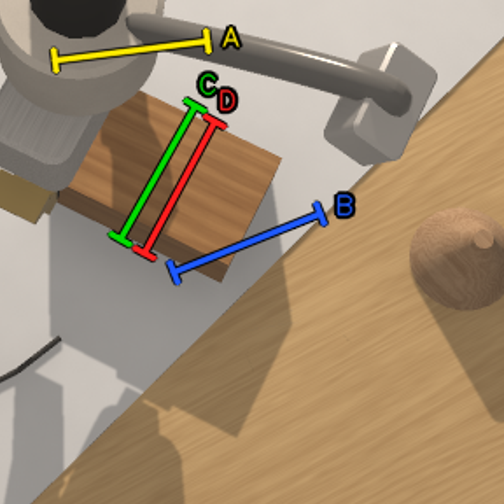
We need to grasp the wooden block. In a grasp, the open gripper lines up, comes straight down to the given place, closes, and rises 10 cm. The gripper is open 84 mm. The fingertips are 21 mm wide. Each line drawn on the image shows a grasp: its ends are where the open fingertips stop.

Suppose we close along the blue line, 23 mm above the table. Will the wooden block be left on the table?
Yes
